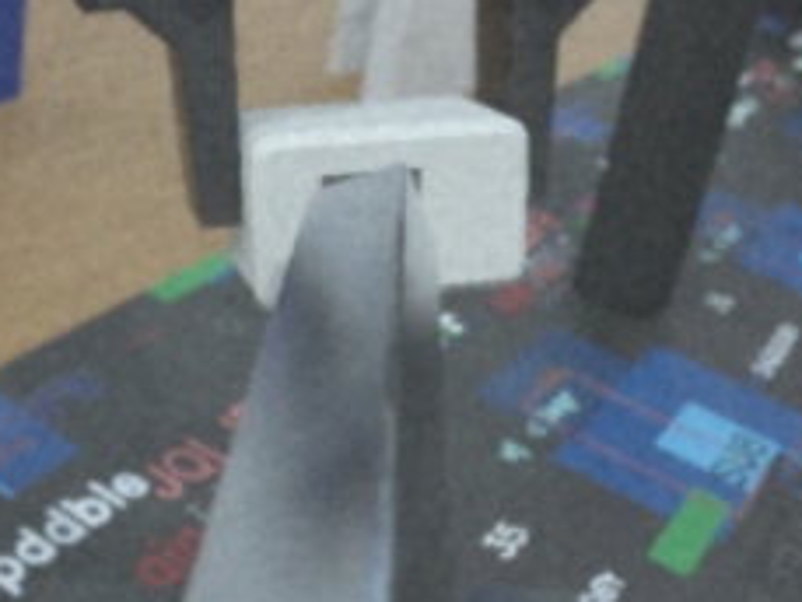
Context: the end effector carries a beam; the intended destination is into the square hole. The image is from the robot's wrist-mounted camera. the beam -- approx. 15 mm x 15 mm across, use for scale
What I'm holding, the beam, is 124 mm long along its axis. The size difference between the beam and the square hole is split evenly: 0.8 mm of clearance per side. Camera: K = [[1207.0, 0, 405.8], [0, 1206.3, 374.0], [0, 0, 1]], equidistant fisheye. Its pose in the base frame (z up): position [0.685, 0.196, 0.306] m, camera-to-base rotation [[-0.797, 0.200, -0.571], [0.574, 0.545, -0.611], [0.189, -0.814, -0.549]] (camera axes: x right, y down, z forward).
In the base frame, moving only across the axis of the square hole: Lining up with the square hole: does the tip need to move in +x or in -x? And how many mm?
-x, 5 mm

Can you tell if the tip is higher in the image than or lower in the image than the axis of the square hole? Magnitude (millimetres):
higher, 5 mm

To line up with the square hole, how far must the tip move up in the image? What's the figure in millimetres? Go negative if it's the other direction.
-5

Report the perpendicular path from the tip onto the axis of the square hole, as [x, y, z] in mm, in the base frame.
[-5.0, 2.8, -3.9]

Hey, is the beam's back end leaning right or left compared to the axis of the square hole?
left

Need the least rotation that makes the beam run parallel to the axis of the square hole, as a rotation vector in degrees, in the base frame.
[2, -5, 18]

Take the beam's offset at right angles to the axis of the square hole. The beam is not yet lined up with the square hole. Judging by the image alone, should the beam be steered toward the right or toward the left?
Toward the right

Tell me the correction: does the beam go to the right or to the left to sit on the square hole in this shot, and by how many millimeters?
To the right, 5 millimeters

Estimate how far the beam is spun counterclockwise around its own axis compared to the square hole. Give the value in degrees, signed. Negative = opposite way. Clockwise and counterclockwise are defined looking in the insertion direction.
19

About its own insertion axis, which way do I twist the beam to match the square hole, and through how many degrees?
Clockwise, through 19 degrees.

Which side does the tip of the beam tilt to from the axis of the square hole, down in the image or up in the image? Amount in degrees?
up, 1°
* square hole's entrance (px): (373,222)
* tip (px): (373,224)
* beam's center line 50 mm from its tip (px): (357,359)
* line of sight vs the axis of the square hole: 22°
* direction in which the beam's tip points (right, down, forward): [0.01, -0.40, 0.92]
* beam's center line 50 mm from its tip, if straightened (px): (507,341)
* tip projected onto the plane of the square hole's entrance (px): (341,196)
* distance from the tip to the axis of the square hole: 7 mm
